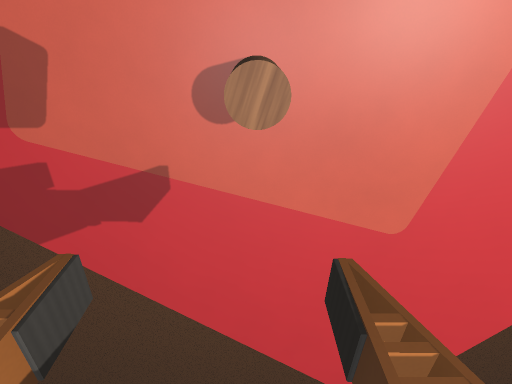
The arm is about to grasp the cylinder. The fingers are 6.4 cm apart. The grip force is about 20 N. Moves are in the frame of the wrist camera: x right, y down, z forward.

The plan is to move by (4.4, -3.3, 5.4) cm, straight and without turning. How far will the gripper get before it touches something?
All the way

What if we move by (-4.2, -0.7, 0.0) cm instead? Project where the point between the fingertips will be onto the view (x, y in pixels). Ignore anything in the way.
(52, 253)

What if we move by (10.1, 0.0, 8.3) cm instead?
(417, 233)

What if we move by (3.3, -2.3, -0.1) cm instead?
(335, 191)

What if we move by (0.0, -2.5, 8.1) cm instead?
(232, 188)

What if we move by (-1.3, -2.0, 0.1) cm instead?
(161, 204)
